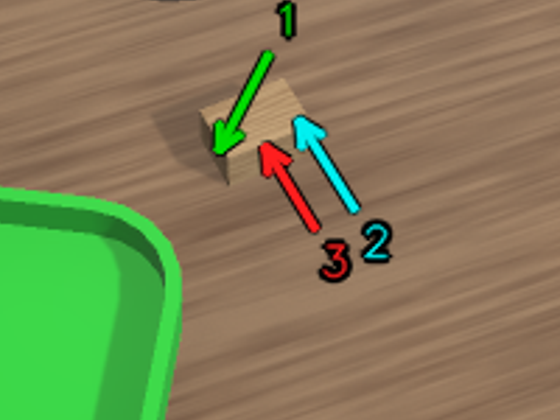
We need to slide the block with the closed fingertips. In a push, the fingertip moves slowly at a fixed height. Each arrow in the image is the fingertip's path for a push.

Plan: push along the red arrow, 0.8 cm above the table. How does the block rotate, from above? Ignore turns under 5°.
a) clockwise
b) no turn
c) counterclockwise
b
